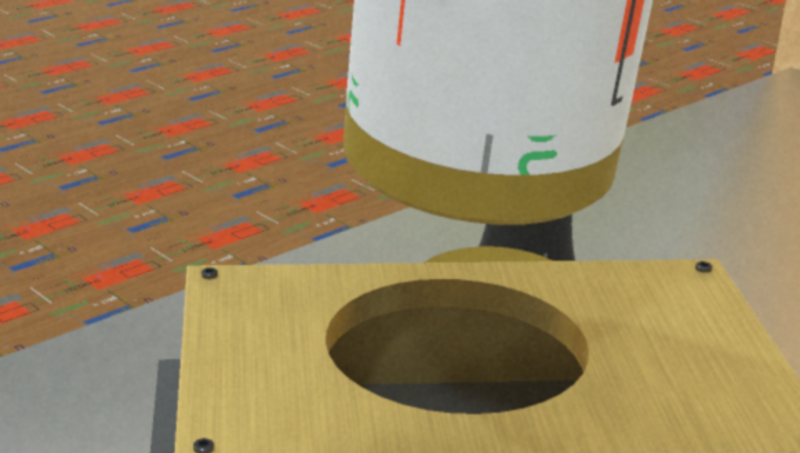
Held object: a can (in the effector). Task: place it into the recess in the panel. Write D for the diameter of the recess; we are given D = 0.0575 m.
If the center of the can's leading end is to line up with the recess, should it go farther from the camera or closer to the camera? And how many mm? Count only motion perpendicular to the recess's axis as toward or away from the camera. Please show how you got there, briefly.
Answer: Lower end at [477, 162], recess at [456, 340]
Gap along the axis ≈ 42.5 mm
Pushed straight in, it lands at [463, 343]
Its miss has a component of 2.0 px closer to the camera
Scale that way ≈ 2.33 px/mm
Offset = 2.0 / 2.33 = 0.9 mm
Answer: 0.9 mm farther

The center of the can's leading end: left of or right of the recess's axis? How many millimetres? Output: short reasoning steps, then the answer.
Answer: Lower end at [477, 162], recess at [456, 340]
Gap along the axis ≈ 42.5 mm
Pushed straight in, it lands at [463, 343]
Its miss has a component of 6.6 px right
Scale that way ≈ 4.59 px/mm
Offset = 6.6 / 4.59 = 1.4 mm
Answer: 1.4 mm right

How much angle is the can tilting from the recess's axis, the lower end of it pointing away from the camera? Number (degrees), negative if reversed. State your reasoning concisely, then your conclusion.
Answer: If it were straight, the can would be seen about 67° from end-on
It's seen about 64° from end-on
Its top leans 67 - 64 = 3° closer to the camera, so its lower end points farther from the camera
Answer: 3

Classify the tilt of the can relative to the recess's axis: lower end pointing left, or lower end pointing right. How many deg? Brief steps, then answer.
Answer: Lower end at [477, 162]
30 mm back along its center line: [498, 20]
If it were straight, that would be at [488, 16]
The difference has a component of 9.5 px right
At about 5.28 px/mm, that's 9.5 / 5.28 = 1.8 mm
Its top leans asin(1.8 / 30) = 3° that way, so its lower end points left
Answer: 3 degrees left
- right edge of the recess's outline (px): [588, 351]
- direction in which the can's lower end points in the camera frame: [-0.08, 0.83, 0.55]
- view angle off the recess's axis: 60 degrees
